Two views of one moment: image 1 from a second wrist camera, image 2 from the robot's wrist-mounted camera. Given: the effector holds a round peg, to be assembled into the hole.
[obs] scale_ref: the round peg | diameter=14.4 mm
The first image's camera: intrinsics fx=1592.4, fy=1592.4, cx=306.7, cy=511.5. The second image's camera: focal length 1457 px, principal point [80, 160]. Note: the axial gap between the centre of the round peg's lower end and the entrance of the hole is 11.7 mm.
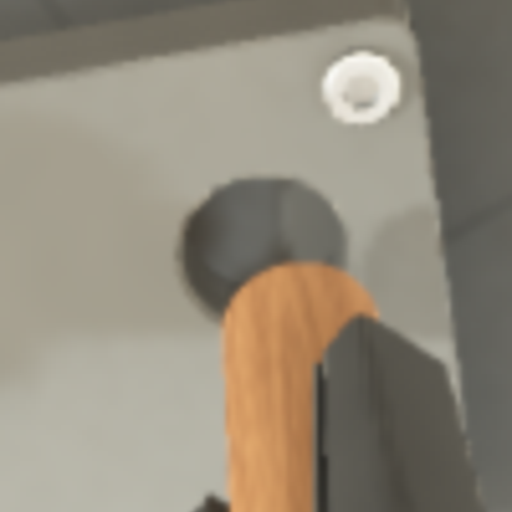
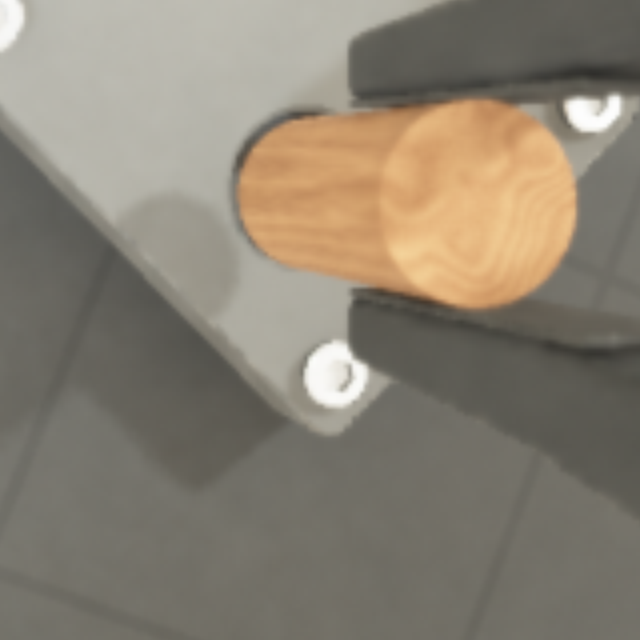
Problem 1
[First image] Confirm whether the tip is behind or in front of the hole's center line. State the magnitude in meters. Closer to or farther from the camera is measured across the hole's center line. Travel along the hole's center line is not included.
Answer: Behind, 0.0020 m
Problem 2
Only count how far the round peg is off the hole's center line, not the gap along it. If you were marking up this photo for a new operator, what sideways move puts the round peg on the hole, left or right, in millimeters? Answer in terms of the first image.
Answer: Left, 3.0 mm
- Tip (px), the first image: [301, 333]
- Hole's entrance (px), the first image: [265, 257]
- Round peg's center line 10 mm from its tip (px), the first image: [308, 392]
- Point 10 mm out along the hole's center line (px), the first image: [267, 306]
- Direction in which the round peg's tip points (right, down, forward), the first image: [-0.06, -0.60, 0.80]
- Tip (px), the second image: [312, 194]
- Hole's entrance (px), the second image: [307, 189]
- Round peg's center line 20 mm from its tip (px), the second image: [387, 198]
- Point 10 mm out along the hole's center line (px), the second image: [342, 191]
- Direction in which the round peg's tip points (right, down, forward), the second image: [-0.15, 0.01, 0.99]
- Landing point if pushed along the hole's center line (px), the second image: [273, 191]
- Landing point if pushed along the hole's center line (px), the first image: [297, 274]
